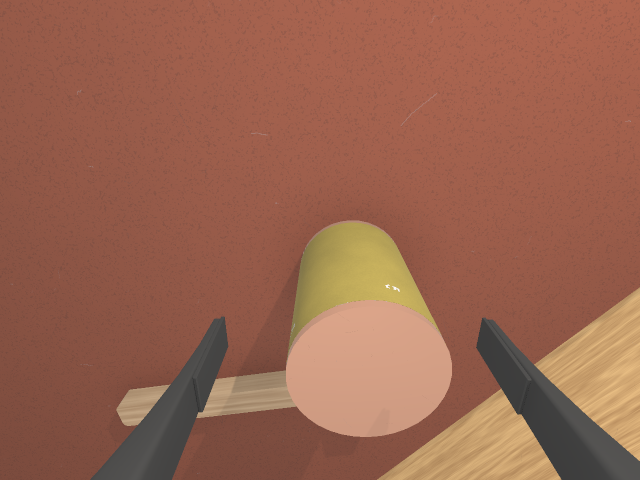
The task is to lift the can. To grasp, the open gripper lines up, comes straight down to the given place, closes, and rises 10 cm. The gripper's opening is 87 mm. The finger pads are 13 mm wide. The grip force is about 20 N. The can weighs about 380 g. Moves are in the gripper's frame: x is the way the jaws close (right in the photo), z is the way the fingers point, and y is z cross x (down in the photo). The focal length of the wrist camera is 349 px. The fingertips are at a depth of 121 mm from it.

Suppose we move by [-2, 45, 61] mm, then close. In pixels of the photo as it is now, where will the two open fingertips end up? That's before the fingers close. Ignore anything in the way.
[259, 331] and [415, 331]

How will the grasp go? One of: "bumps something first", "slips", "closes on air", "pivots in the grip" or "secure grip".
bumps something first

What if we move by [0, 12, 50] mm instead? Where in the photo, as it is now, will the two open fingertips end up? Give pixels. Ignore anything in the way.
[255, 289] and [432, 289]

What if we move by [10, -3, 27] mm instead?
[267, 285] and [478, 285]

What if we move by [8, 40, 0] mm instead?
[258, 416] and [483, 418]

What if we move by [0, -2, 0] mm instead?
[226, 327] and [479, 328]

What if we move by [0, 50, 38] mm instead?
[256, 368] and [430, 369]

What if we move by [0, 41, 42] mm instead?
[256, 348] and [430, 349]
